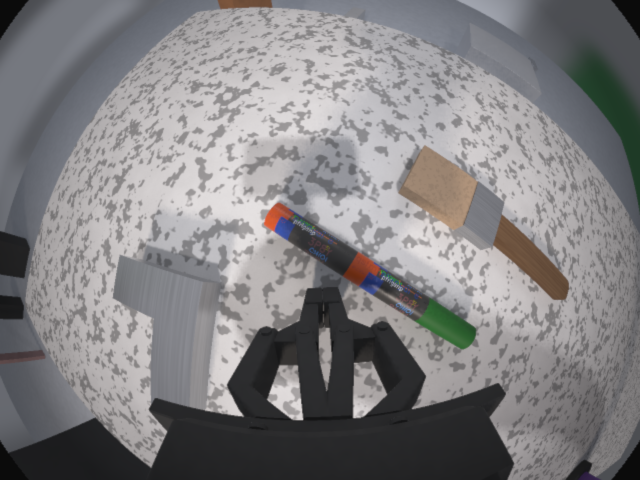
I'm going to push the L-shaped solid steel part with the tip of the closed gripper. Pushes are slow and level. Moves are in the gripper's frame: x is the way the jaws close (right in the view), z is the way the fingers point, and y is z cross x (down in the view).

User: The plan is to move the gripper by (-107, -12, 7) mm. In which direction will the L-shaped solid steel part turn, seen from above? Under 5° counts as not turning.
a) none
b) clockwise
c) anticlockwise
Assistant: c
